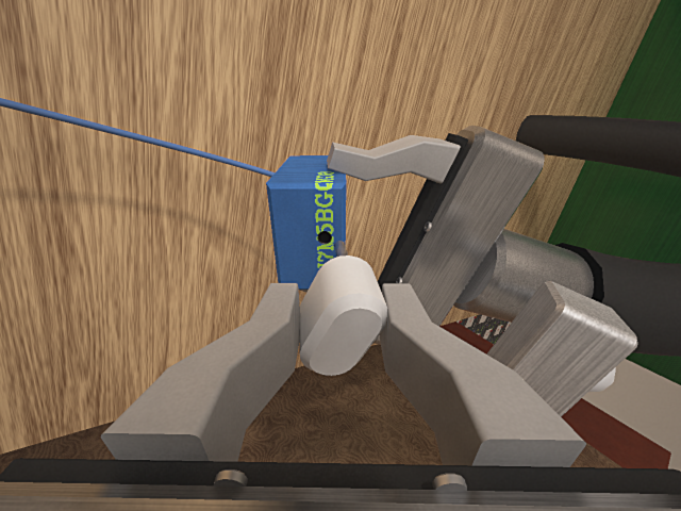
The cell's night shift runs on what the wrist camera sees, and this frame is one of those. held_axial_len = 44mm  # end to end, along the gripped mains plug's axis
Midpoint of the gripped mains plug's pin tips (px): (329, 263)
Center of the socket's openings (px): (325, 257)
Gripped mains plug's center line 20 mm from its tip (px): (334, 293)
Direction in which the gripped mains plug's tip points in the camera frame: [-0.12, -0.55, 0.83]
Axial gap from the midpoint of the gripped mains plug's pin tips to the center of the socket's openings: 0.86 cm
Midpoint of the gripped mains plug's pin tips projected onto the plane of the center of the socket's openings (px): (329, 253)
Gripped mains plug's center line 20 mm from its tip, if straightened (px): (327, 290)
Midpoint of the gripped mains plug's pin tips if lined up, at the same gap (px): (324, 266)
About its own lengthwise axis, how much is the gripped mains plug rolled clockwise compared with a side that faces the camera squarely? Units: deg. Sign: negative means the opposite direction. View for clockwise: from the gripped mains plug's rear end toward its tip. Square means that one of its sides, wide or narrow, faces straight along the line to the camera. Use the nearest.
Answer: 35
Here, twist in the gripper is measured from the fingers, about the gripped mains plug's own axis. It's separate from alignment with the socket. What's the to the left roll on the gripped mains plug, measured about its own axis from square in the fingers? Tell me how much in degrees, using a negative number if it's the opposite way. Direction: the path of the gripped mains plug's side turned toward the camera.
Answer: -27
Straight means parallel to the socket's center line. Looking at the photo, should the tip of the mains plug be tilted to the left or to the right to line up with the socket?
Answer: To the right.
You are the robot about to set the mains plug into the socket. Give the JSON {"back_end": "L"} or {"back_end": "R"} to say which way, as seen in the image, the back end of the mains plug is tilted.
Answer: {"back_end": "R"}
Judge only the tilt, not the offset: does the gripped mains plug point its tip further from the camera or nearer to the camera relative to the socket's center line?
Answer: Nearer
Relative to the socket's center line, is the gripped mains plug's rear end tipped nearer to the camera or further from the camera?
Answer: Further
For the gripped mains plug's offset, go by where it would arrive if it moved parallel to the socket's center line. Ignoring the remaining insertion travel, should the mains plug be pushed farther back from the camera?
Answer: Yes.
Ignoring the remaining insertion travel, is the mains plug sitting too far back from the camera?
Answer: No.
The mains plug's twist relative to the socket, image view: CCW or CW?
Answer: CW
